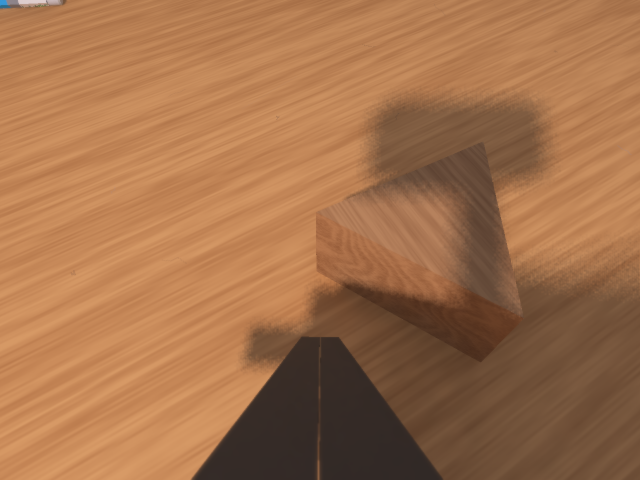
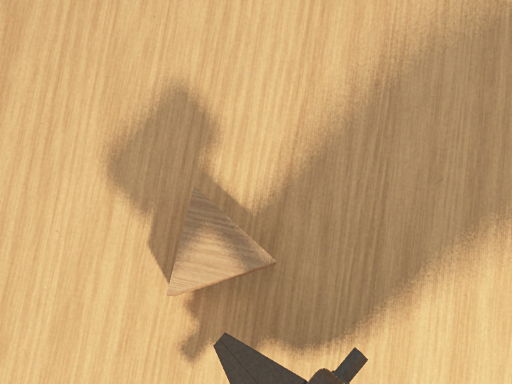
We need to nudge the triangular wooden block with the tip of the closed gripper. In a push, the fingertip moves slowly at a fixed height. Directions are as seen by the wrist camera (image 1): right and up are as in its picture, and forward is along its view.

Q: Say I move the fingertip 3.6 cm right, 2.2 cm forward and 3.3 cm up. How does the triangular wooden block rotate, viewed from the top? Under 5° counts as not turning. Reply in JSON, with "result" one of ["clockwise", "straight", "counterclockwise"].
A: {"result": "straight"}

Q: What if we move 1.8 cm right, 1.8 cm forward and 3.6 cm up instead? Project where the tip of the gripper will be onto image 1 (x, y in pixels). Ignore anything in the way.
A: (370, 241)

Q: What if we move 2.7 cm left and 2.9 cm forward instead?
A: (249, 337)
